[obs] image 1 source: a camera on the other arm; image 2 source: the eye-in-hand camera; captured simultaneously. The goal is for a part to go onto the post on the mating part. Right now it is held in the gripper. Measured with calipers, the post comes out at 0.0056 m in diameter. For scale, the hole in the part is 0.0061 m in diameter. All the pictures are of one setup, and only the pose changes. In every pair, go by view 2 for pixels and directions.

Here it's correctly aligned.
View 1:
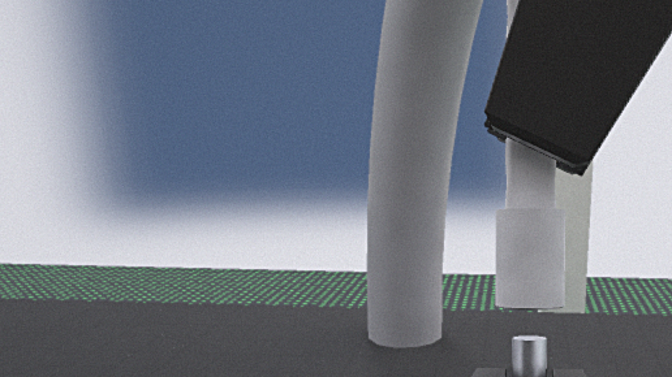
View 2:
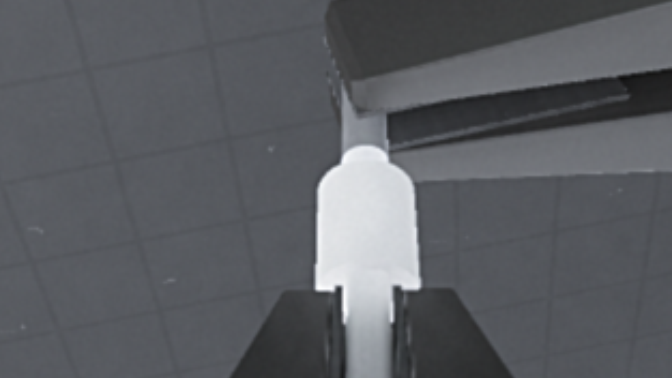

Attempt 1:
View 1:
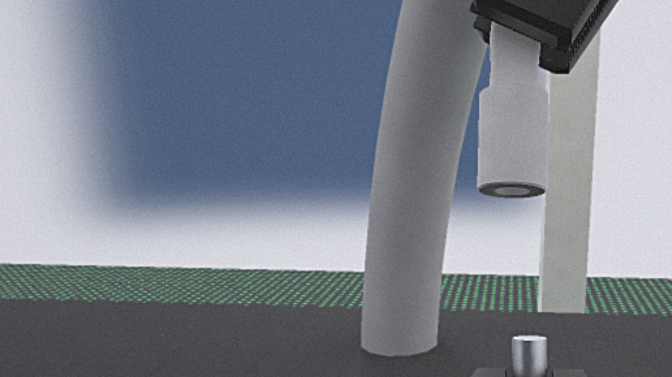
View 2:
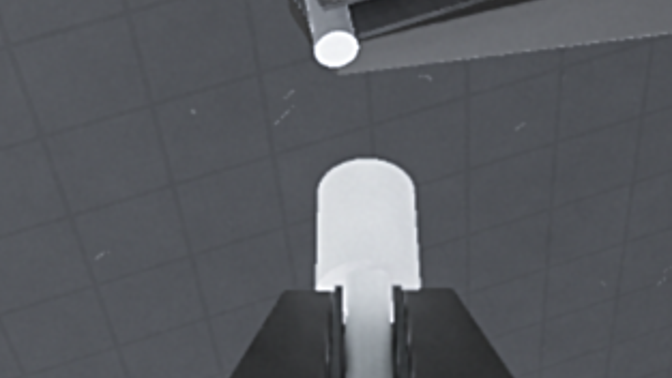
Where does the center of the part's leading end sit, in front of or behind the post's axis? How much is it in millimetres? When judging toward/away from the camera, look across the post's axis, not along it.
behind, 3.0 mm
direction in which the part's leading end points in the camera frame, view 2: [0.05, -0.70, 0.71]

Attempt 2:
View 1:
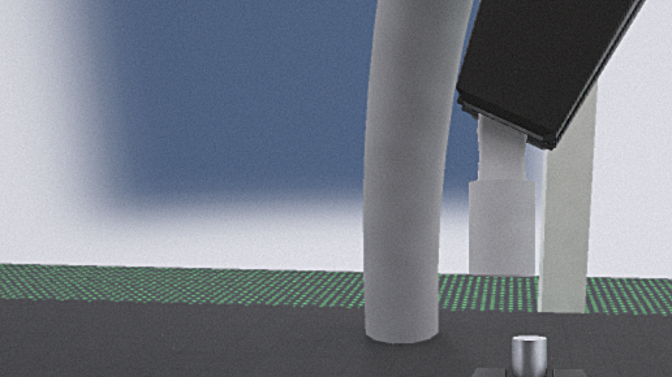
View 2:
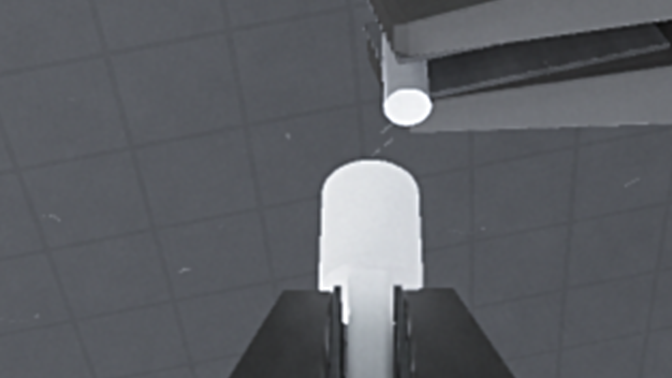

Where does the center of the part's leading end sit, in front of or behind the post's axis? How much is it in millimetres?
behind, 4.9 mm

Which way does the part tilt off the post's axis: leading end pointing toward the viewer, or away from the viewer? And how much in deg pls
0°
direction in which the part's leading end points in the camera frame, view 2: [0.06, -0.70, 0.71]

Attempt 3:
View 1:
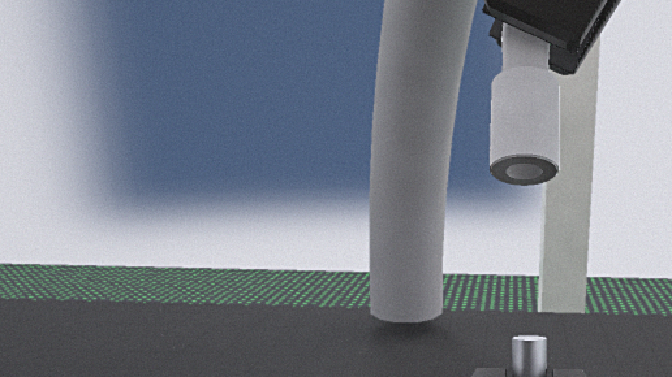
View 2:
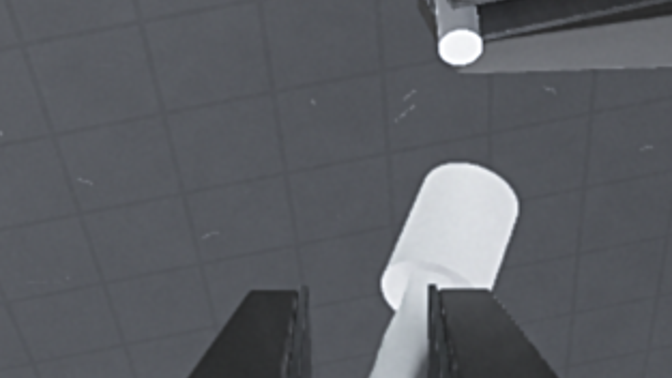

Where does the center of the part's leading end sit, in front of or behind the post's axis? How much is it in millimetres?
behind, 1.0 mm
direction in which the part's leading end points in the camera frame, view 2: [0.38, -0.67, 0.63]

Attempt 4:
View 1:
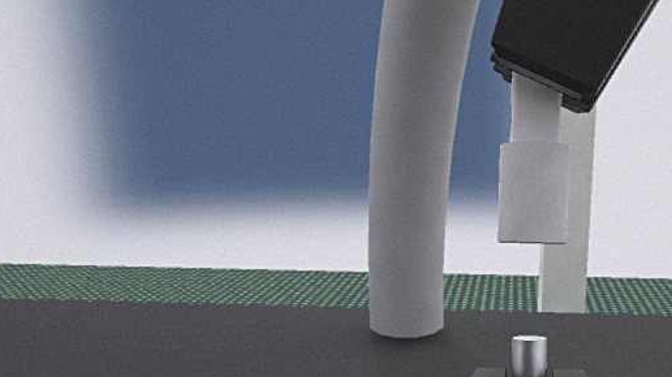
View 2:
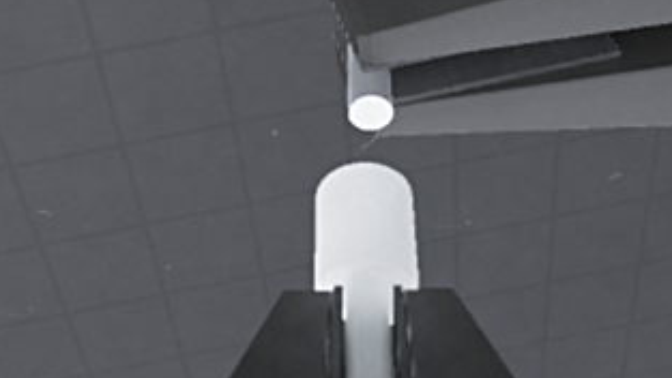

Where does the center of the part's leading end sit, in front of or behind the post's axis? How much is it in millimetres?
in front, 0.3 mm

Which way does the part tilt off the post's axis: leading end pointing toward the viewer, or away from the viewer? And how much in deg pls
away, 1°
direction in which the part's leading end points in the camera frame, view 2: [0.04, -0.68, 0.73]

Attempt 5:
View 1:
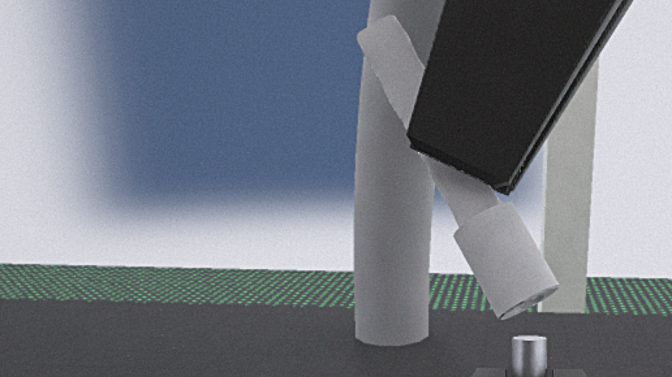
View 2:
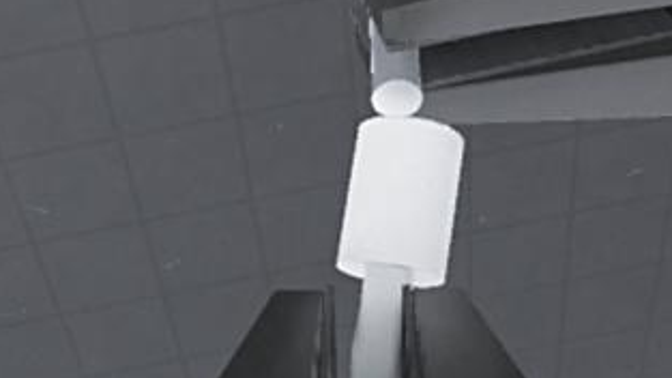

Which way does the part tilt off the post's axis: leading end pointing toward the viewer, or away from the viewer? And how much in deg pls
toward, 30°
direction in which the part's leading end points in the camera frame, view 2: [0.18, -0.95, 0.24]
